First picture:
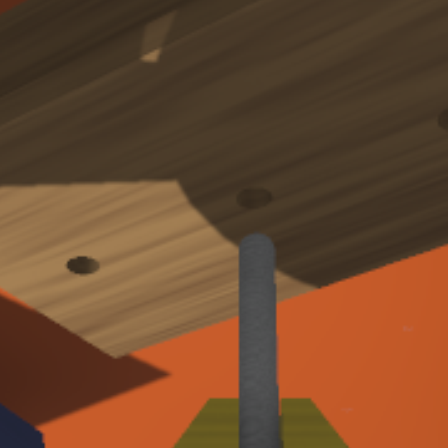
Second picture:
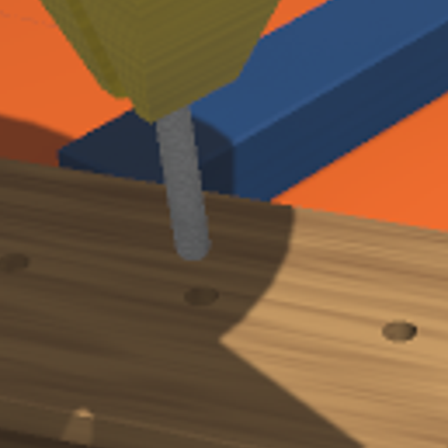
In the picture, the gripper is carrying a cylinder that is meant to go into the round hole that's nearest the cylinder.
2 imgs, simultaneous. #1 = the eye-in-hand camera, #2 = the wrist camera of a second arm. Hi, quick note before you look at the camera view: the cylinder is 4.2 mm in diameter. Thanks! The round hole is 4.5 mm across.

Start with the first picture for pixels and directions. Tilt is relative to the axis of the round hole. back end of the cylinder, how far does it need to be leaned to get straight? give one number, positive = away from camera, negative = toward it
+5.9°
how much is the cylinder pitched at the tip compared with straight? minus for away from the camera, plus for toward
-5.9°
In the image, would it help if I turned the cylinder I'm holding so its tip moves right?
No
